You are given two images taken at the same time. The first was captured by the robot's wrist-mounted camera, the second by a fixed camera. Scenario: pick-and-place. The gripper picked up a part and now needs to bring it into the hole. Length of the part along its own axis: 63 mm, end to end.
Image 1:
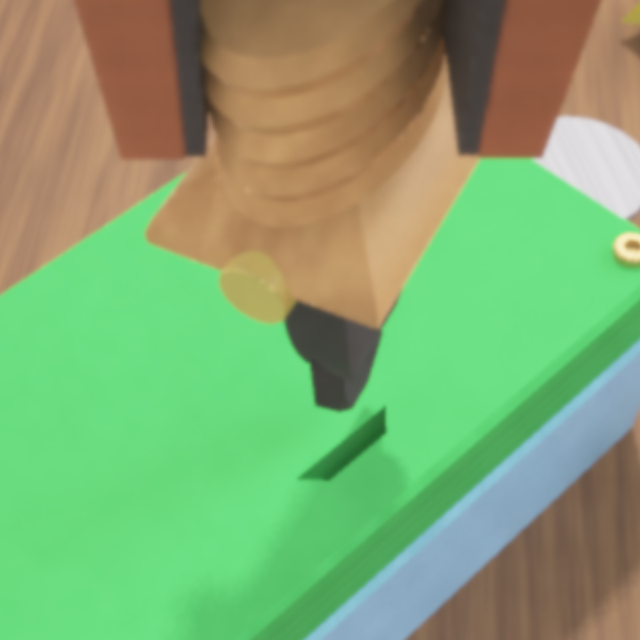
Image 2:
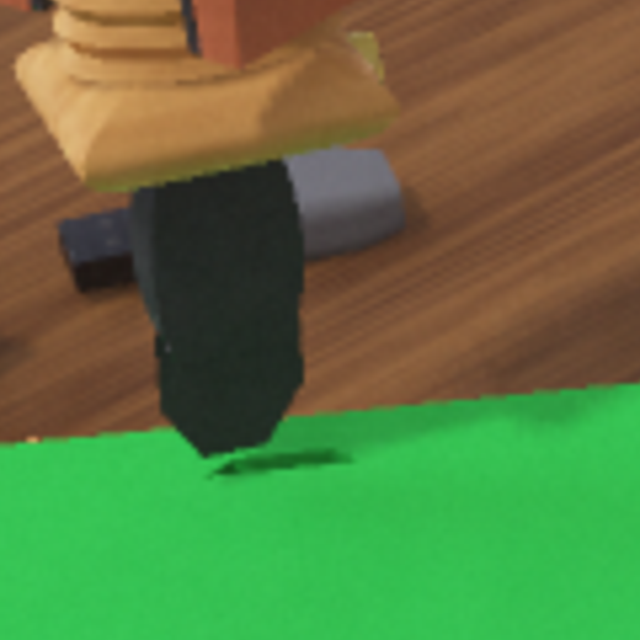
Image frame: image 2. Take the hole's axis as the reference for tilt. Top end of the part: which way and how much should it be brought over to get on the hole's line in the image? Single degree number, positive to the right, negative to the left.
-3.2°
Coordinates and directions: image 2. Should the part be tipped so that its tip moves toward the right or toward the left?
Its tip should move toward the right.
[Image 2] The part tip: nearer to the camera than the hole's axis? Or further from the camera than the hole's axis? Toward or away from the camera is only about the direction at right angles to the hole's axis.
Nearer
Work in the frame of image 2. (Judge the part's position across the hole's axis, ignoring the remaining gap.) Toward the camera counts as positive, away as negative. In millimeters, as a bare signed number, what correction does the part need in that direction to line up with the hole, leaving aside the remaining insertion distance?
-3.1
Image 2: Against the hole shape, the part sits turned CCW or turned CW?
CCW
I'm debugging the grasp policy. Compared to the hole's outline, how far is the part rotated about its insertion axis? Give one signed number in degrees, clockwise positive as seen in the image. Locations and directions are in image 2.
-18.6°
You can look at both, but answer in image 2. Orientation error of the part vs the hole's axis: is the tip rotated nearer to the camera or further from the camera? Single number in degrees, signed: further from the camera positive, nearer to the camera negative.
1.3
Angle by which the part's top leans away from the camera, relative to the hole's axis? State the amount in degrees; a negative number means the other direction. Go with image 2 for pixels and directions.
-1.3
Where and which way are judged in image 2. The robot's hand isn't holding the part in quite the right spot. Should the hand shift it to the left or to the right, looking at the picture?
It should shift it to the right.
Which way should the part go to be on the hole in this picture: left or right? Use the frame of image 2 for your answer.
right
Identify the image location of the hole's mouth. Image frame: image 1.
(349, 449)
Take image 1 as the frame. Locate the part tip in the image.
(356, 393)
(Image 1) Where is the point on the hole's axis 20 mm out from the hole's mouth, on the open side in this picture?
(351, 353)
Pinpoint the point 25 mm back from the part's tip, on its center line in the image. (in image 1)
(347, 264)
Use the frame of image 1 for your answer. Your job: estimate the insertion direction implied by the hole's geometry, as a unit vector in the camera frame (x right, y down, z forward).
[0.04, 0.54, 0.84]
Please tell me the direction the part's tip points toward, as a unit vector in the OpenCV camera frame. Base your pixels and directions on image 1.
[0.09, 0.52, 0.85]
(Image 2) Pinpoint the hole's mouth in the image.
(283, 461)
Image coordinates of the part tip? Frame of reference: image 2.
(233, 449)
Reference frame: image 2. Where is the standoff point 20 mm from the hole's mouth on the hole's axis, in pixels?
(259, 287)
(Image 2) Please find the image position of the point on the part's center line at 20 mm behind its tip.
(219, 274)
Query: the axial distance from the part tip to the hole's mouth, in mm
4.0 mm
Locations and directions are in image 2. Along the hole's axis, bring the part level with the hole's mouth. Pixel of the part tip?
(238, 483)
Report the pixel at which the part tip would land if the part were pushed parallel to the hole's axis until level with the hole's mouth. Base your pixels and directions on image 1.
(355, 411)
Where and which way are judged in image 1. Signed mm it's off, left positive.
-0.7 mm
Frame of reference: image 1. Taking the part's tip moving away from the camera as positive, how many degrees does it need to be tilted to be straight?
-1.6°
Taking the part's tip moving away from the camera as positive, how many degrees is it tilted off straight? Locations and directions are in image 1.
1.6°
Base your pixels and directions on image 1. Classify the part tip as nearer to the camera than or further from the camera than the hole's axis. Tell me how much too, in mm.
Further, 5.7 mm
